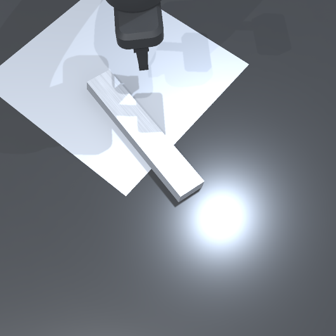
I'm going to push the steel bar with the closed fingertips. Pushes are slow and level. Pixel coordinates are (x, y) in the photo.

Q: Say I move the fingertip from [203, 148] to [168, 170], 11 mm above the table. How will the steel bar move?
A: It slides, and turns clockwise by about 15° (seen from above).

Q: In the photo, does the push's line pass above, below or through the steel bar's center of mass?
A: Below it

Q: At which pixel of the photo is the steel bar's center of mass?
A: [142, 132]

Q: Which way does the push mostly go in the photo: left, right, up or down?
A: left
